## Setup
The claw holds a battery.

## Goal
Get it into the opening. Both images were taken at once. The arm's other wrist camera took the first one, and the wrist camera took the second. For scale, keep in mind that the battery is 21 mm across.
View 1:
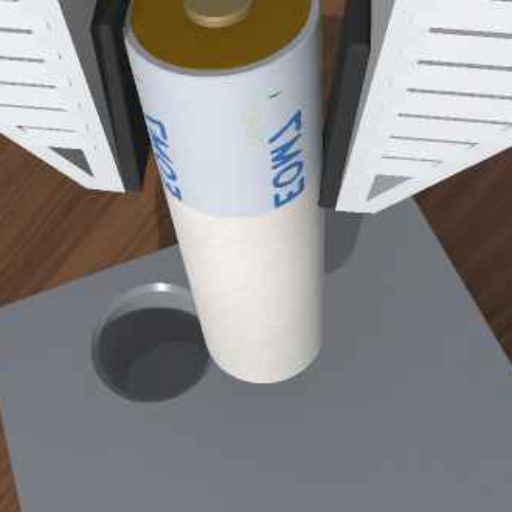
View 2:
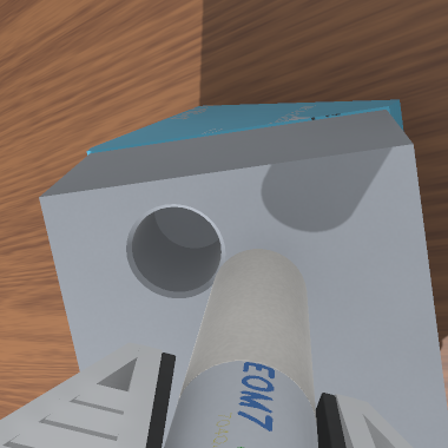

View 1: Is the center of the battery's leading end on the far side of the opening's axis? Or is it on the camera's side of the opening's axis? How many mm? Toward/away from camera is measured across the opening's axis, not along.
camera's side, 7.2 mm
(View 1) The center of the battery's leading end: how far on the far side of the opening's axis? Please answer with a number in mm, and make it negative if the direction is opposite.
-7.2
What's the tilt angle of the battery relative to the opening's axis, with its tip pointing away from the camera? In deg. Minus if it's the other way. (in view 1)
-5
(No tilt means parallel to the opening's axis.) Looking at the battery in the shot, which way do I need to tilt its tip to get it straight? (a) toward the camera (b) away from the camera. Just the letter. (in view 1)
b
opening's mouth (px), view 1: (153, 340)
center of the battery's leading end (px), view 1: (264, 328)
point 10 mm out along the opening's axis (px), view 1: (144, 318)
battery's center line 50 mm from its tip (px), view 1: (237, 134)
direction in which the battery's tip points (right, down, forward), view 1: [0.10, 0.59, 0.80]
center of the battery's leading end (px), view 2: (259, 294)
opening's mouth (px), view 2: (175, 252)
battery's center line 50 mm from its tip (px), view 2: (243, 443)
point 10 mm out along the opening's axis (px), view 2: (167, 271)
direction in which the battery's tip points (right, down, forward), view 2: [0.08, -0.10, 0.99]
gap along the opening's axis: 8.0 mm
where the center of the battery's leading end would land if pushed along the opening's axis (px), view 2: (261, 277)
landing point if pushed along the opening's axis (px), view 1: (266, 346)
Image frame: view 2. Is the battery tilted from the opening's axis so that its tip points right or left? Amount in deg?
right, 1°
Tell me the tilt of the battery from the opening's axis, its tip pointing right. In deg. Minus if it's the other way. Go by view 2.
1
